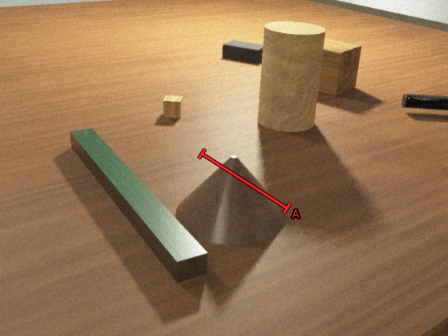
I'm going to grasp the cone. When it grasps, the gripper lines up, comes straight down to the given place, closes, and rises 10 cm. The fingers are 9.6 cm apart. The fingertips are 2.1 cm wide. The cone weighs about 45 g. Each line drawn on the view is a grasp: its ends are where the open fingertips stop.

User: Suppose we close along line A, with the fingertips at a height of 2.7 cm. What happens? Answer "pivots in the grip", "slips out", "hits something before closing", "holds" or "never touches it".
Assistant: slips out
